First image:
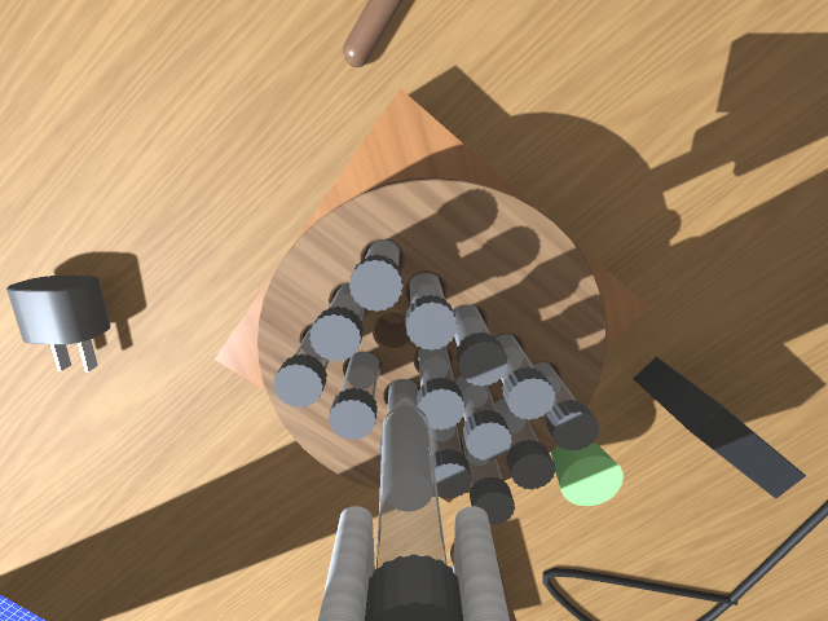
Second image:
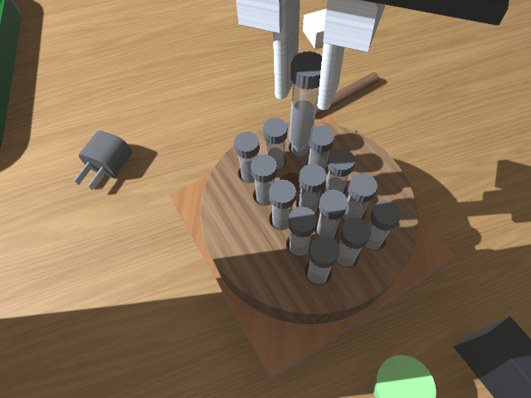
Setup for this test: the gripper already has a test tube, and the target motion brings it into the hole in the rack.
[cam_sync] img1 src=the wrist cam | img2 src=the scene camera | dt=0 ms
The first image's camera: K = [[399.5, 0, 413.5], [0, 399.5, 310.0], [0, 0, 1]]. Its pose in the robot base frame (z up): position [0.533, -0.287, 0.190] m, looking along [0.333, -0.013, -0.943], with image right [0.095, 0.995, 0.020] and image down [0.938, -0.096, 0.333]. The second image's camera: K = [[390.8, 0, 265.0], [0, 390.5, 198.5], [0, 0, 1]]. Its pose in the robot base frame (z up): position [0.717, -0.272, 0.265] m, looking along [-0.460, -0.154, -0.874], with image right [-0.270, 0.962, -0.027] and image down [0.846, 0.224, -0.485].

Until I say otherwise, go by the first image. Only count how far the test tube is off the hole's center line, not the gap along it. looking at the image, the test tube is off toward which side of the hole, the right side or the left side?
the right side
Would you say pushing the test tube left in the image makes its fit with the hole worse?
No
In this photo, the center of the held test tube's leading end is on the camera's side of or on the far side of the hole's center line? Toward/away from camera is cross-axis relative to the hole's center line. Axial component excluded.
far side
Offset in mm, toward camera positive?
-4 mm
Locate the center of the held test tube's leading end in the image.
[404, 402]
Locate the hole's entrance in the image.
[393, 331]
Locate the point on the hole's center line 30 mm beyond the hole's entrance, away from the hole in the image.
[390, 370]
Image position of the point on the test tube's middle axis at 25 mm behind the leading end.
[407, 465]
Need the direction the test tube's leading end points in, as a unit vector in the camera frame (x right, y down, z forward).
[-0.05, -0.33, 0.94]
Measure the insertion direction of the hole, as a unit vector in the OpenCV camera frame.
[-0.02, -0.33, 0.94]
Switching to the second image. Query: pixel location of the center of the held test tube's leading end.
[298, 149]
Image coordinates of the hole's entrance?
[291, 181]
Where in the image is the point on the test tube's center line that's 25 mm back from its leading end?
[302, 119]
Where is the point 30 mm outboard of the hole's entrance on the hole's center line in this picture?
[293, 153]
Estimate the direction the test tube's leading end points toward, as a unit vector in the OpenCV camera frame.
[0.00, 0.48, 0.88]
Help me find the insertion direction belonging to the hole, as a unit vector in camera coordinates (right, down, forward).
[0.03, 0.48, 0.87]
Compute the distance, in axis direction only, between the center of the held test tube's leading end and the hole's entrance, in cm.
4.1 cm
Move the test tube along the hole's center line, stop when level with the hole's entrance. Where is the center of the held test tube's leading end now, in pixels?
[295, 188]
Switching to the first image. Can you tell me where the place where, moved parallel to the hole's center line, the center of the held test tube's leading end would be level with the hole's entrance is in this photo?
[405, 342]
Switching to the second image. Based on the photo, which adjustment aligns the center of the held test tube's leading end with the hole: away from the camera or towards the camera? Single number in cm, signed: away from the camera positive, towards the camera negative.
0.5
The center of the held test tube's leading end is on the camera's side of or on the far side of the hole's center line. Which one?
camera's side
